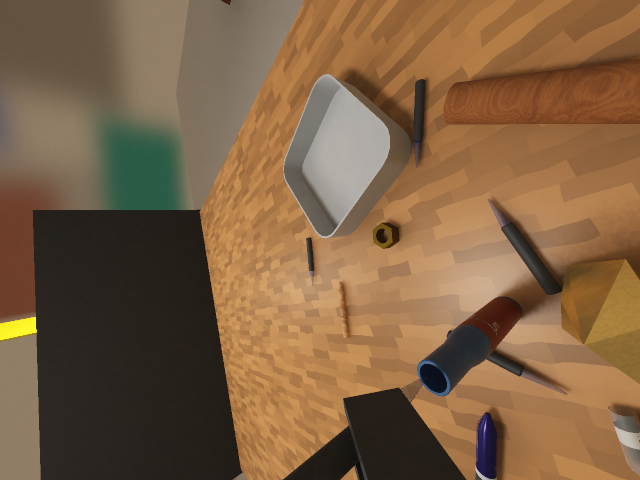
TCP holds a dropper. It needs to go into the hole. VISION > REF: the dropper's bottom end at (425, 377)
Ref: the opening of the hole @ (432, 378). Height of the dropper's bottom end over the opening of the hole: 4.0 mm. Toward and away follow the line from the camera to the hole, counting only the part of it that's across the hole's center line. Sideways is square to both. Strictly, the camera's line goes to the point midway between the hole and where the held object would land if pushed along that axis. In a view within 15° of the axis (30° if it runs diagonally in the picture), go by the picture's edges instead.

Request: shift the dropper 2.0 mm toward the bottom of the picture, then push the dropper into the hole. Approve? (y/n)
Yes. It's already straight, so go ahead.
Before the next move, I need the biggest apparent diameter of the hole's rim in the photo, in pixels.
34 px
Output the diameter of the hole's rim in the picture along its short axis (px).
20 px
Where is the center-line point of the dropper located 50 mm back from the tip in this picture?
(353, 442)
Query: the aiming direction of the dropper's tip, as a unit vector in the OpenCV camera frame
[0.78, -0.08, 0.62]
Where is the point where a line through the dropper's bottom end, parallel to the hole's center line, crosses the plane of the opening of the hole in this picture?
(429, 373)
